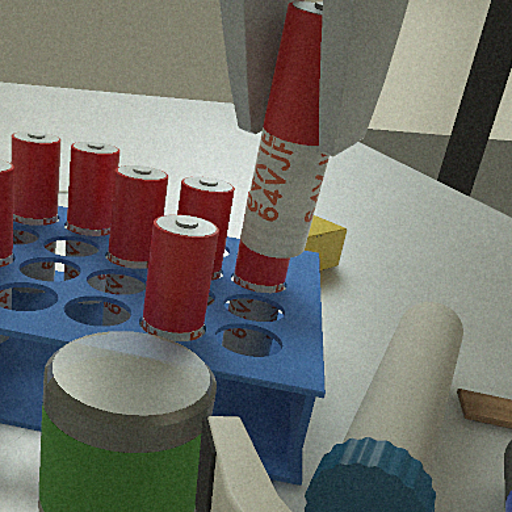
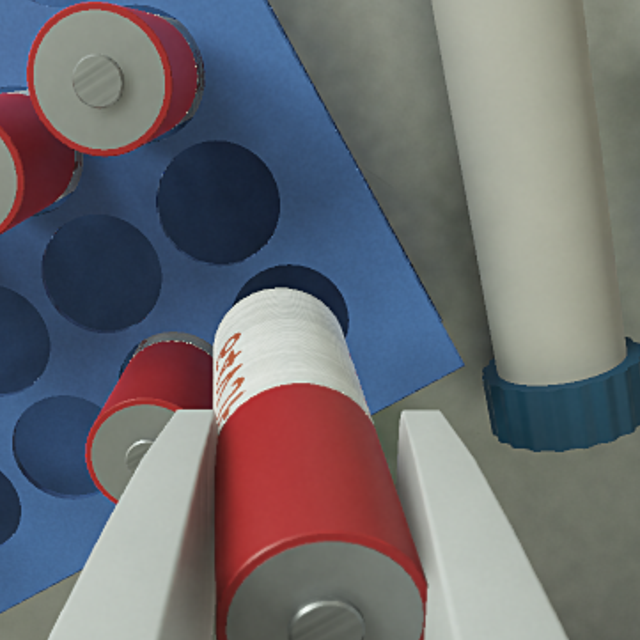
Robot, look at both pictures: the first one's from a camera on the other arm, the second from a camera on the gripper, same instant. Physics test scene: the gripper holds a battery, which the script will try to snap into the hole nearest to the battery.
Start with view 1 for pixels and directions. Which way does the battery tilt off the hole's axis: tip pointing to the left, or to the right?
left
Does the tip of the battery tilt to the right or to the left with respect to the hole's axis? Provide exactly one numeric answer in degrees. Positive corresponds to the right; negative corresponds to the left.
-2
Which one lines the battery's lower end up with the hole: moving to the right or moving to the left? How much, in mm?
left, 1.4 mm
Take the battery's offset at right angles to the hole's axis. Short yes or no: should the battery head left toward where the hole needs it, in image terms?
Yes
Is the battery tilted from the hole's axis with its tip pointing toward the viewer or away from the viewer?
away
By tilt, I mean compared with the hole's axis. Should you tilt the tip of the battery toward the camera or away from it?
toward
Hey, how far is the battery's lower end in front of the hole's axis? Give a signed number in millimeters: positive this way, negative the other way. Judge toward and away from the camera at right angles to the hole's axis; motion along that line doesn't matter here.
-4.6
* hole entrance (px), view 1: (248, 339)
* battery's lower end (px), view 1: (272, 242)
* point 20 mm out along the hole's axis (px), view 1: (259, 285)
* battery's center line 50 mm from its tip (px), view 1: (309, 86)
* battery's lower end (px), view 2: (279, 350)
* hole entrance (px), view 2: (289, 323)
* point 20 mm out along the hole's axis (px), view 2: (287, 353)
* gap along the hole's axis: 33.7 mm
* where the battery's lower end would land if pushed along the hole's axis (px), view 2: (284, 299)
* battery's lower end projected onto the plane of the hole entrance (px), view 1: (254, 334)
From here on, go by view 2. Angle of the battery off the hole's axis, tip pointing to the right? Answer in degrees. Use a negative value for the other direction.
-5
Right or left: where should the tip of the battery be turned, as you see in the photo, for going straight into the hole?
right
